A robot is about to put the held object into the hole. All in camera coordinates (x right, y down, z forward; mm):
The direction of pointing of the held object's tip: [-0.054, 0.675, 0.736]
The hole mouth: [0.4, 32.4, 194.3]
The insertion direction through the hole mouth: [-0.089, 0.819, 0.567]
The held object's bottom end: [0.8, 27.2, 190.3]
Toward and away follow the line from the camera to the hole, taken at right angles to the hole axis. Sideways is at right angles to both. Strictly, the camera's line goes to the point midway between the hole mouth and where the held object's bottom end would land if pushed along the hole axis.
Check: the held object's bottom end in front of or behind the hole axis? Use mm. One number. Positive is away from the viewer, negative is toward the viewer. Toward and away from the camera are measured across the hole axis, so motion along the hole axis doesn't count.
0

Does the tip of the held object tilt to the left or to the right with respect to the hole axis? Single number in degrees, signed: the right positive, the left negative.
1

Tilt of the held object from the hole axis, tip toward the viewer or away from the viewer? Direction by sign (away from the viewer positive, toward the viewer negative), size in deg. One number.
13
